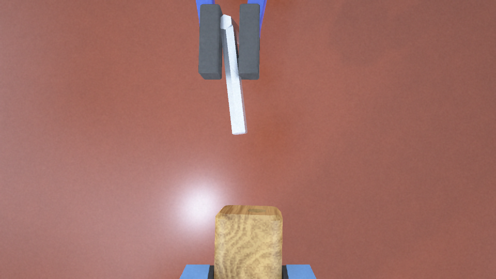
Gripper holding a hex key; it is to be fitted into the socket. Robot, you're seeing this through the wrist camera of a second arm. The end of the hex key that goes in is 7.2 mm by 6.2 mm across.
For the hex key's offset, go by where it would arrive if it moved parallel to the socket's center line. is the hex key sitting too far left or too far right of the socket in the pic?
too far left
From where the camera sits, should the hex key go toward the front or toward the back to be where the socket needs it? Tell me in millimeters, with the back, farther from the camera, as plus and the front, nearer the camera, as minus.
-22.5 mm
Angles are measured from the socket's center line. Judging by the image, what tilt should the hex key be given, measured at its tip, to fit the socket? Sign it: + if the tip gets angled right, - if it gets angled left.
-8°
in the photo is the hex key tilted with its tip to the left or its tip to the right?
right
